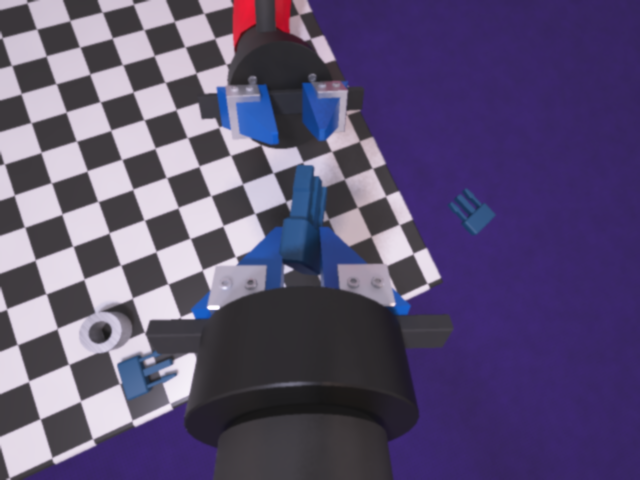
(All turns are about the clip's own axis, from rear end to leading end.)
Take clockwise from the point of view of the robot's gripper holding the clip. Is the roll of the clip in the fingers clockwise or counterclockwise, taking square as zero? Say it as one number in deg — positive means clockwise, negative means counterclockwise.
-17
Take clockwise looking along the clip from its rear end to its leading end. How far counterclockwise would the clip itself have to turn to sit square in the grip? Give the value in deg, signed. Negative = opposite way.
-17
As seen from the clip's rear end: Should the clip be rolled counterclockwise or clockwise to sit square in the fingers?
Clockwise
